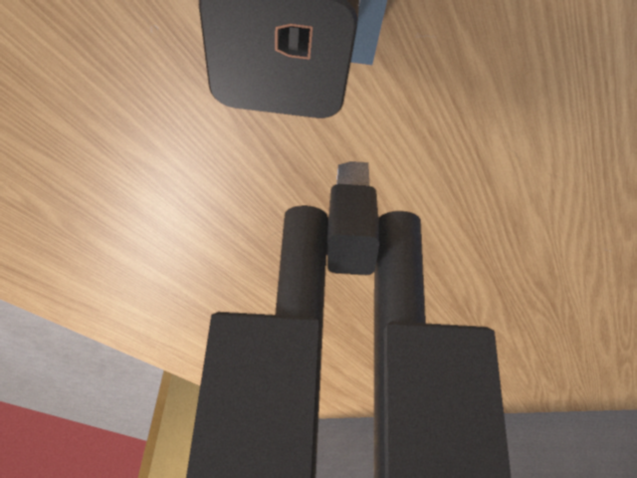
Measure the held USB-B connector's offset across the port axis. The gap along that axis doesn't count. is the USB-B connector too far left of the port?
no
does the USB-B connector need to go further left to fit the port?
yes
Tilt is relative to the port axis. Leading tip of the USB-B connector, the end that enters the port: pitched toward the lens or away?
Away
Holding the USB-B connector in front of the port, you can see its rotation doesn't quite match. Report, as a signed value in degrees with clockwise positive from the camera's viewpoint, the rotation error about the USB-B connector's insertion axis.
-4 degrees
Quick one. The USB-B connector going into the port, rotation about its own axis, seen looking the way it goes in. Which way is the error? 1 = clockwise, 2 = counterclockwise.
2
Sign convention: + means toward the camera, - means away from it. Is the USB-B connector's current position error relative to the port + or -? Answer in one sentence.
The error is -.
